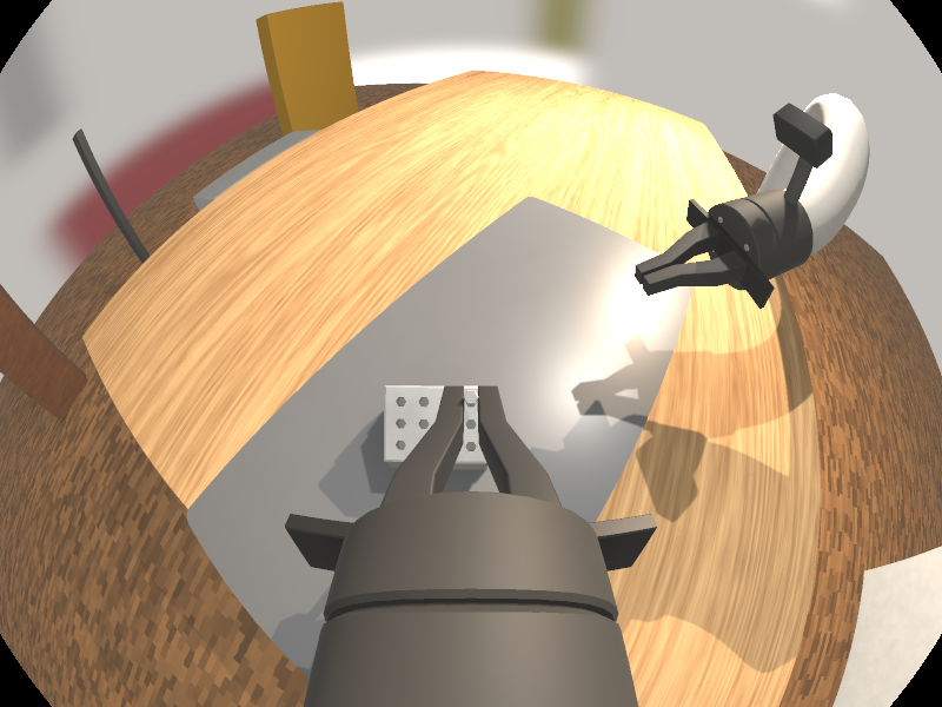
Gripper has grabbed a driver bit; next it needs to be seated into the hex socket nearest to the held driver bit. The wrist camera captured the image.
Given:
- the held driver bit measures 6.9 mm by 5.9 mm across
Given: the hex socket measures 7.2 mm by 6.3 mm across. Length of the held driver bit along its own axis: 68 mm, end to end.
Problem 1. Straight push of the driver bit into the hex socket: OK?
Yes. It's lined up and straight, so push it straight in.
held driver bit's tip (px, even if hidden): [470, 402]
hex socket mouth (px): [471, 402]
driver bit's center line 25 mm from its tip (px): [470, 400]
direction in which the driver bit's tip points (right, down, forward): [0.00, 0.17, 0.99]
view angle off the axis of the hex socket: 2°
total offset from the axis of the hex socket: 0.0 mm
